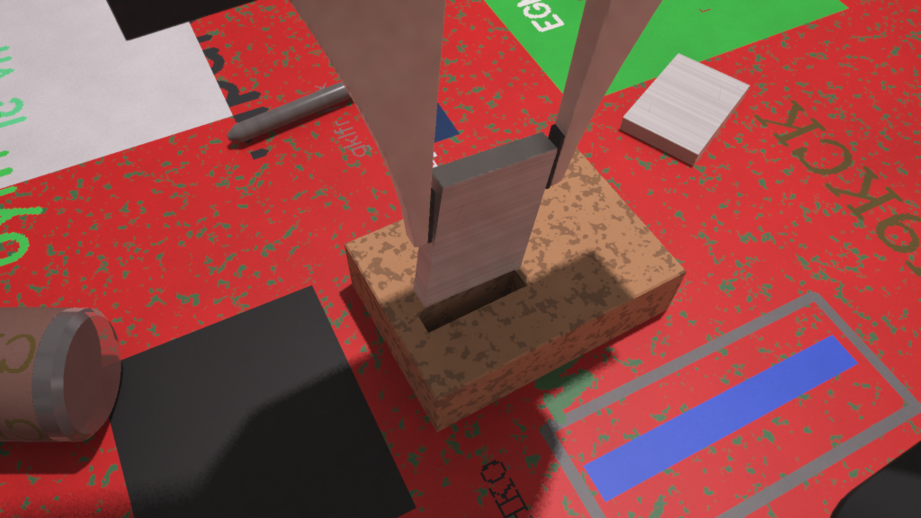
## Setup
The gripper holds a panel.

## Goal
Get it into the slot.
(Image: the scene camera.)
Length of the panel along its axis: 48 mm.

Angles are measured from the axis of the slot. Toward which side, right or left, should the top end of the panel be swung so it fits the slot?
left

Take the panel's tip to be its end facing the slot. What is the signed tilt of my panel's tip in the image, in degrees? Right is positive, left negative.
-6°

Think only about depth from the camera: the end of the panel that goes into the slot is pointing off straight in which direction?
Toward the camera

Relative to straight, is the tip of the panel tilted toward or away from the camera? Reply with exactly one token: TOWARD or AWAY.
TOWARD

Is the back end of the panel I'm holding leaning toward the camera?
No.

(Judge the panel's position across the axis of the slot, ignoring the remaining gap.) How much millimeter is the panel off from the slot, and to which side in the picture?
2 mm to the left

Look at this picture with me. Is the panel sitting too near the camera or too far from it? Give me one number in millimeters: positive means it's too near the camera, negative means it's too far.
-2 mm

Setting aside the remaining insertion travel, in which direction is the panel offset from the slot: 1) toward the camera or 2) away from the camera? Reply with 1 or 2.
2
